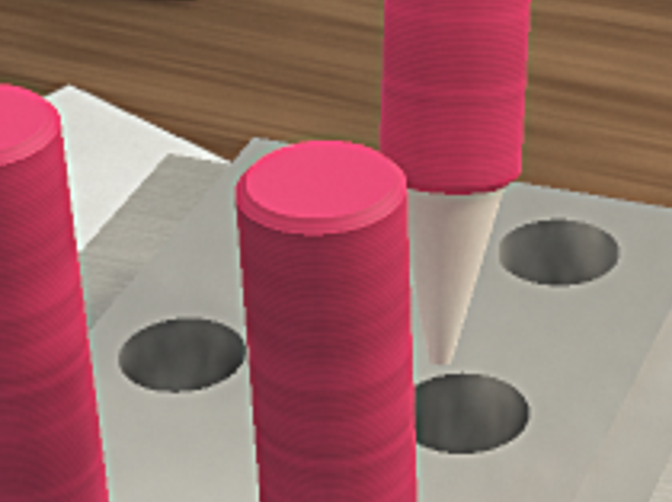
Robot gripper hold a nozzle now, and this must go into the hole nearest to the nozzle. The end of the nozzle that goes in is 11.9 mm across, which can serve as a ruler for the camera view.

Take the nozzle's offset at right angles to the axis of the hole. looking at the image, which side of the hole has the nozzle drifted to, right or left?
left
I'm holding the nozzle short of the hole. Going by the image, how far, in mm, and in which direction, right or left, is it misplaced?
2.3 mm, left
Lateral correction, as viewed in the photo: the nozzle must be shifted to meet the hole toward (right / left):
Right
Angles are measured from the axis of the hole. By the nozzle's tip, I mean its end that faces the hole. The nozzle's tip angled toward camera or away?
toward
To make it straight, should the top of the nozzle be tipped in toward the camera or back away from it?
It should be tipped 16 degrees in toward the camera.
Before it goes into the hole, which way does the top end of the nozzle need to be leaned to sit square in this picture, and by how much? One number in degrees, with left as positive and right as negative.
4°
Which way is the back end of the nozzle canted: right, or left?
It's canted right.
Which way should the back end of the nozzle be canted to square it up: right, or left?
It should be canted left.
